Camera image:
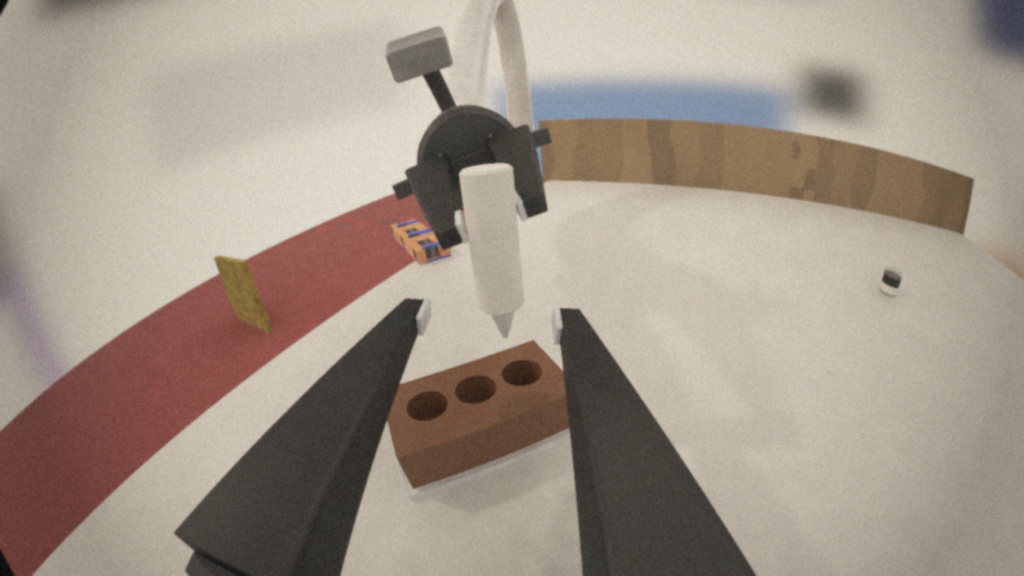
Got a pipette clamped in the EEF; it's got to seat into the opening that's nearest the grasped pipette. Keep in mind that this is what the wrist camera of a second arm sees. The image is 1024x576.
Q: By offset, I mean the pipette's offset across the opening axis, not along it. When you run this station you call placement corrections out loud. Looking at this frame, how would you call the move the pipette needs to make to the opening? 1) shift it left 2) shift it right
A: 2
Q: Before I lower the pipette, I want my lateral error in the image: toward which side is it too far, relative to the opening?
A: The left.
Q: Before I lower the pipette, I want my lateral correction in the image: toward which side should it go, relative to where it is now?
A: The right.
